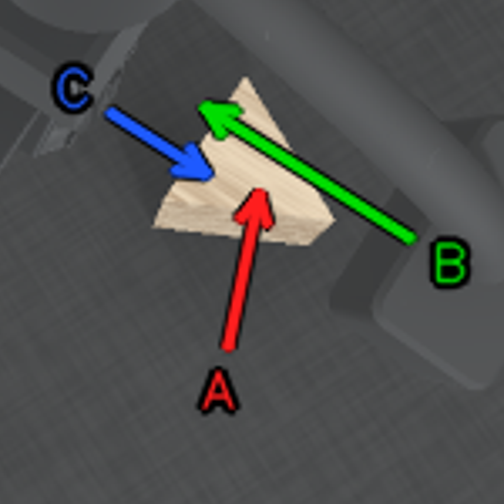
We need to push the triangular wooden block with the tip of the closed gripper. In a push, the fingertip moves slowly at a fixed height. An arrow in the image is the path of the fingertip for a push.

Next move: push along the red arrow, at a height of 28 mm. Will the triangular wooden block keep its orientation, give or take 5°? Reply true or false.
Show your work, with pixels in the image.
The push goes from (228, 346) to (259, 194).
In the image, it goes mostly up.
The center of mass is at (237, 180). Projected to the push's height, it's at (241, 176).
The push's line passes right of the center of mass.
Pushing up, right of the center of mass, turns it counterclockwise.
Answer: false
